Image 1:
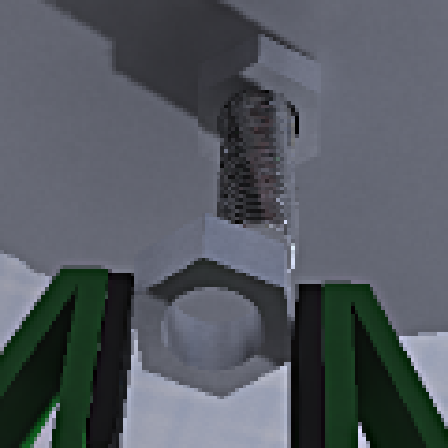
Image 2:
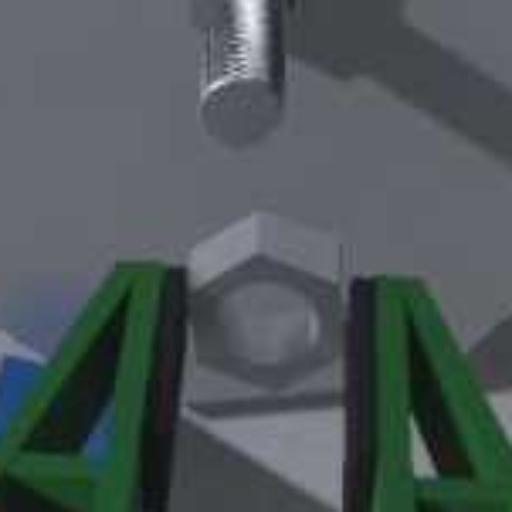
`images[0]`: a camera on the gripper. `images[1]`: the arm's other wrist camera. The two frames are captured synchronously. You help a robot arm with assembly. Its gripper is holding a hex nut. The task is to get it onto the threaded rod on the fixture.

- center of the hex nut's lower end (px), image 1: x=215, y=282
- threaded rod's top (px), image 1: x=255, y=257
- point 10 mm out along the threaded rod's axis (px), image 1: x=253, y=320
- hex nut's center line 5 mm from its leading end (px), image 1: x=213, y=317
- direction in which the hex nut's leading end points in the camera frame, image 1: [0.03, -0.62, 0.78]
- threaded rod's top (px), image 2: x=239, y=115
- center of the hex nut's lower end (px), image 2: x=269, y=278
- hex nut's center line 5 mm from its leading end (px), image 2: x=267, y=312
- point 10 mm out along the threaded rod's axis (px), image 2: x=233, y=172
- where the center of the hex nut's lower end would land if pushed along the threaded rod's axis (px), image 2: x=275, y=185
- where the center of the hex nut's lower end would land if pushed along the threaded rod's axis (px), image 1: x=220, y=188
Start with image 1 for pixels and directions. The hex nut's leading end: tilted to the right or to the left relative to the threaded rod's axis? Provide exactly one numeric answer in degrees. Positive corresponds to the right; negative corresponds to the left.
0
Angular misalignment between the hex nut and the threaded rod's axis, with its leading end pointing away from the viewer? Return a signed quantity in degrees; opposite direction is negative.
0
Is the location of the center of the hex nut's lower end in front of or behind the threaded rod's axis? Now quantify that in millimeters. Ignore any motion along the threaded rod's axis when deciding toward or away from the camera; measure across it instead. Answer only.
in front, 7.6 mm
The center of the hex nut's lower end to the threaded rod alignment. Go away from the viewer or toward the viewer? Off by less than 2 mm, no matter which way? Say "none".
away
